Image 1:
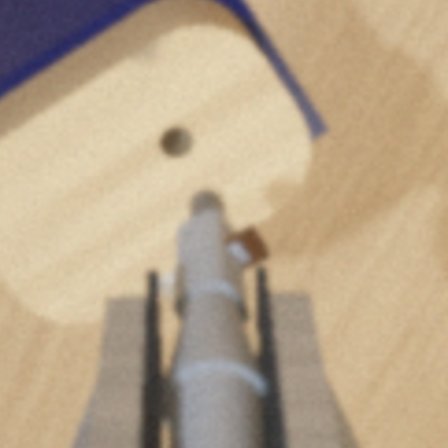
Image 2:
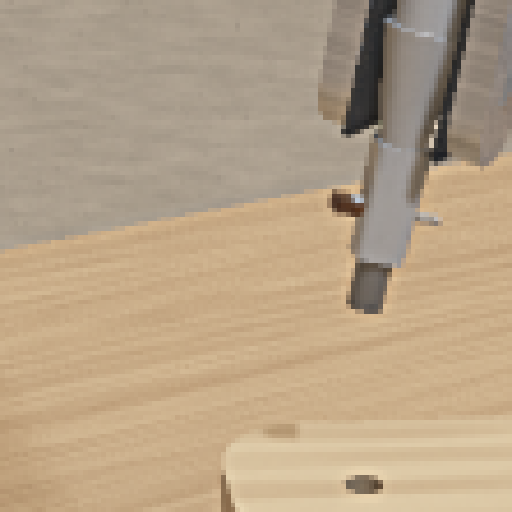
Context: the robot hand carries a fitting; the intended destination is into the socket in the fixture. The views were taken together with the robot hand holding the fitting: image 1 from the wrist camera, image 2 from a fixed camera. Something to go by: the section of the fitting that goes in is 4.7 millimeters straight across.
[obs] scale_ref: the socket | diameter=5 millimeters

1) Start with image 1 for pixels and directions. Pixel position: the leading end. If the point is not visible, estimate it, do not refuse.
[206, 204]
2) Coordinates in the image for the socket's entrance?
[176, 142]
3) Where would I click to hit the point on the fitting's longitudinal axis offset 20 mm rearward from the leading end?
[210, 300]
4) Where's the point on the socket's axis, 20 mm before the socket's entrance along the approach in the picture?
[191, 188]
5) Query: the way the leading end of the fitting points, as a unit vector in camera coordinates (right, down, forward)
[0.02, -0.38, 0.93]
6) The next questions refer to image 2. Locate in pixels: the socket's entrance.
[363, 484]
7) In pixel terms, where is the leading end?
[364, 307]
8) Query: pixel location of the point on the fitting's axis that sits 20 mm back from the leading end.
[398, 158]
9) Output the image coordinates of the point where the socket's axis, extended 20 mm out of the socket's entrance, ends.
[370, 346]
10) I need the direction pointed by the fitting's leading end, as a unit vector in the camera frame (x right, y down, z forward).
[-0.22, 0.93, 0.30]
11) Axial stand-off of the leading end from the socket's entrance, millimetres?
25.1 mm
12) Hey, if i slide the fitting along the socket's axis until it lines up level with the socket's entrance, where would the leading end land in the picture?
[355, 481]
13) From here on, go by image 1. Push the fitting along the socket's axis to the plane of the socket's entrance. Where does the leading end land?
[185, 143]
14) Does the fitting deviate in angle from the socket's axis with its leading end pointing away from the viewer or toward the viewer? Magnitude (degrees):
10 degrees toward
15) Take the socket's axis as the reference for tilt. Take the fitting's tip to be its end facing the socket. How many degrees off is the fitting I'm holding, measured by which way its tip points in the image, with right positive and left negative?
9°
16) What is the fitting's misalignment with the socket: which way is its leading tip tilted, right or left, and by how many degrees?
Right, 9 degrees
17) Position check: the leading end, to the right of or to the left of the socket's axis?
right
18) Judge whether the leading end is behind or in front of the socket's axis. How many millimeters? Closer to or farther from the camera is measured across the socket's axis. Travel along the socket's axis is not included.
0.7 mm behind
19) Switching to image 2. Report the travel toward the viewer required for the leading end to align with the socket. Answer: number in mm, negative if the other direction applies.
0.8
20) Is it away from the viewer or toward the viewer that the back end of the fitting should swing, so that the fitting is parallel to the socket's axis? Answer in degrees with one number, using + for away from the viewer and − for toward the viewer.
-9
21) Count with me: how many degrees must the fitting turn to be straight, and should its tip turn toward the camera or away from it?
9 degrees, away from the camera.
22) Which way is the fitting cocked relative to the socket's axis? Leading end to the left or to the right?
left
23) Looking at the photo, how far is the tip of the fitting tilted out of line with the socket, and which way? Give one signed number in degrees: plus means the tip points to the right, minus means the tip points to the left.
-10°
